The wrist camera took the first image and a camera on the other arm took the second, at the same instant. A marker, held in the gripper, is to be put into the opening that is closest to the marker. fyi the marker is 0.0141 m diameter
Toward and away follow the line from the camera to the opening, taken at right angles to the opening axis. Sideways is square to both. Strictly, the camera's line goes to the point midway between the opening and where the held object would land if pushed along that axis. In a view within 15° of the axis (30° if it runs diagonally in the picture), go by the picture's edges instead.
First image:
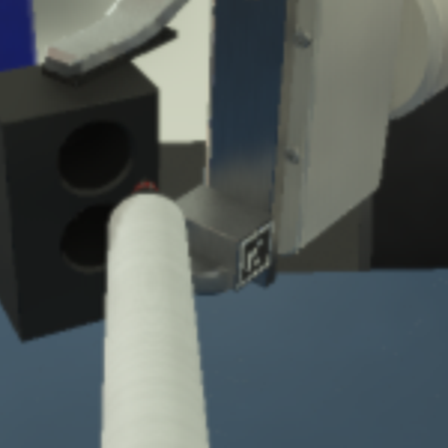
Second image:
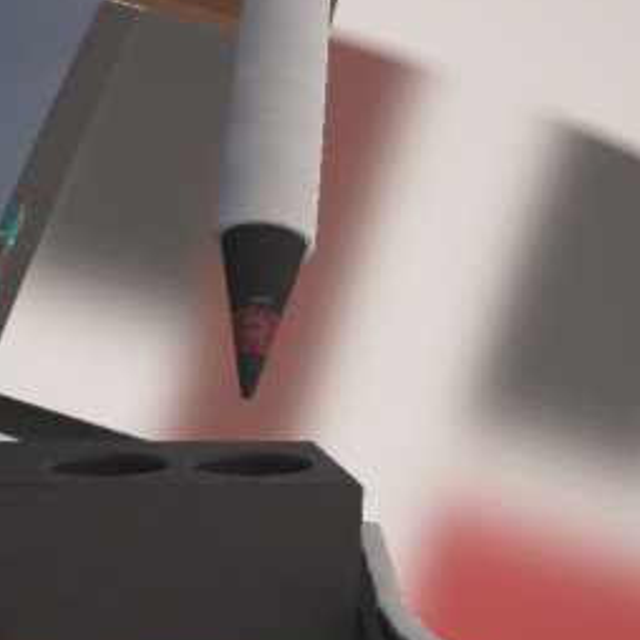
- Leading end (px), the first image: (145, 180)
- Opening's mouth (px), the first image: (96, 158)
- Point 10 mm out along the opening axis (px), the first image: (114, 181)
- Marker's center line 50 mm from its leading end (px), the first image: (150, 303)
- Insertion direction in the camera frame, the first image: [-0.41, -0.60, 0.69]
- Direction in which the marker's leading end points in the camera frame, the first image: [-0.02, -0.54, 0.84]
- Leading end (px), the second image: (246, 397)
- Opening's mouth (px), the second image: (250, 463)
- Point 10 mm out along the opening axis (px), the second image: (251, 391)
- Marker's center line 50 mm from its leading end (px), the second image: (279, 84)
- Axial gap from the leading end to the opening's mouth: 10 mm
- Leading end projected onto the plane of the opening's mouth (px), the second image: (245, 472)
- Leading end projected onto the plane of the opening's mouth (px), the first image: (126, 157)
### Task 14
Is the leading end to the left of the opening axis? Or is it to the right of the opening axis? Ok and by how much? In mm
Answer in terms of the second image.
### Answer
Left, 1 mm
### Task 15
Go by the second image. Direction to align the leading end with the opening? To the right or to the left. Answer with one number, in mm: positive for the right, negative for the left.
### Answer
1
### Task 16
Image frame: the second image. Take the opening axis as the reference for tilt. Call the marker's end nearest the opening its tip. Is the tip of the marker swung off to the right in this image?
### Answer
No.
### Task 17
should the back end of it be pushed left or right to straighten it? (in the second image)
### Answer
left
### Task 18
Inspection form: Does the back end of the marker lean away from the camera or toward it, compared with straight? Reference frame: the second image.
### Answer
The back end leans 24° away from the camera.
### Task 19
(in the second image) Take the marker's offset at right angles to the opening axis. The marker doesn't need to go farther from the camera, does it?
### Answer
Yes, it does.
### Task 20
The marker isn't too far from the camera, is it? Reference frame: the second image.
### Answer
No, it isn't.
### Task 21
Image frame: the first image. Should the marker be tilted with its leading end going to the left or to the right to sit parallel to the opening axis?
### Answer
Left
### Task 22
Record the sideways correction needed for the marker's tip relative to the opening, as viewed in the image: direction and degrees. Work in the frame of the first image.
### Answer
Left, 14°
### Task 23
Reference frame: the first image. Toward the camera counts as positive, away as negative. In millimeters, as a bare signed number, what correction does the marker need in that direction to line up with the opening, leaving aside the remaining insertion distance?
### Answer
5
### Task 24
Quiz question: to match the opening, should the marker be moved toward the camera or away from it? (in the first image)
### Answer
Toward it
